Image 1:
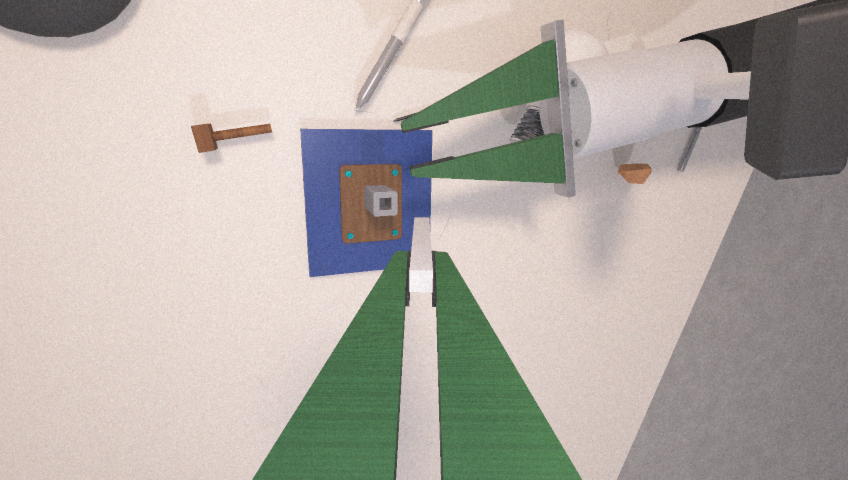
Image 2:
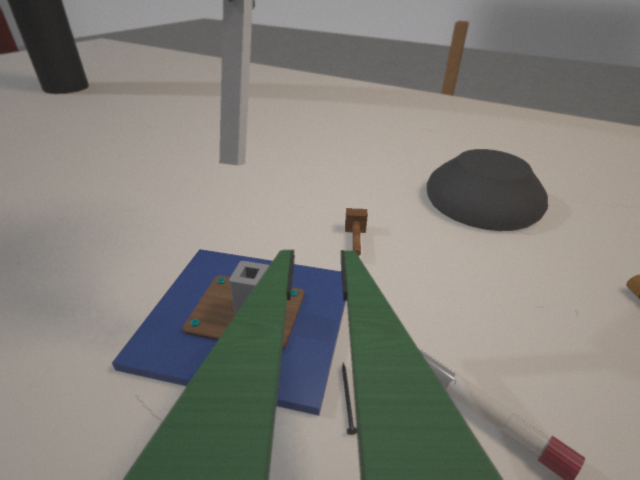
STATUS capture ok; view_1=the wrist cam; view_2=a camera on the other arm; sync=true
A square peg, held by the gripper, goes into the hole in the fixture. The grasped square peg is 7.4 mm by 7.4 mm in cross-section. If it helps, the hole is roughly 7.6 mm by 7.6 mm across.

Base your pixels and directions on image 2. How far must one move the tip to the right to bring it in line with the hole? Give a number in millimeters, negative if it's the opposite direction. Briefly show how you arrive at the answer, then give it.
Tip at (232, 163), hole at (249, 272)
Gap along the axis ≈ 57.9 mm
Pushed straight in, it lands at (247, 277)
Its miss has a component of 2.9 px to the left
Scale that way ≈ 2.16 px/mm
Offset = 2.9 / 2.16 = 1.3 mm
Answer: 1.3
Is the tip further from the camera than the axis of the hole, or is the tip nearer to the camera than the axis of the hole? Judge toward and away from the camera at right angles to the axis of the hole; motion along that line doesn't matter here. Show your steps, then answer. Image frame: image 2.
Image 2: tip at (232, 163), hole at (249, 272)
Image 1: tip at (421, 224), hole at (385, 203)
Let g be the gap along the axis, d the offset away from image 2's camera, and s the offset to the right in image 2
s ≈ -1.3 mm
In image 2 it looks 41.9 mm out along the axis: 0.76 g + 0.65 d = 41.9
In image 1 it looks -1.9 mm across the axis (down is positive): 0.89 d - 0.46 s = -1.9
Solving: g = 57.5 mm, d = -2.8 mm
Answer: Nearer
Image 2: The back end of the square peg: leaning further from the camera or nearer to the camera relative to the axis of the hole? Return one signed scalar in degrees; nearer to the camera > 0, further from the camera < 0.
-18
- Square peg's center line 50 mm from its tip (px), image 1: (421, 253)
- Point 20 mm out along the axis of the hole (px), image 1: (394, 210)
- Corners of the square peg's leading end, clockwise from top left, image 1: (414, 217), (429, 217), (429, 232), (414, 231)
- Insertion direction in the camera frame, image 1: [-0.34, -0.26, 0.90]
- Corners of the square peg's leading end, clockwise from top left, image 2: (219, 163), (227, 161), (245, 163), (237, 165)
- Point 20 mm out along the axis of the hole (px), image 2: (245, 238)
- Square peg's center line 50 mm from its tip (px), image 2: (237, 16)
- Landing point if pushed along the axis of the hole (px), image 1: (390, 203)
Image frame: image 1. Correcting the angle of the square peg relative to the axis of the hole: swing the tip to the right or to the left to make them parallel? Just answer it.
Left
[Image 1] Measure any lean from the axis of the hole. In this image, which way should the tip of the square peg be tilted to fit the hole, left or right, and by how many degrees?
Left, 20 degrees
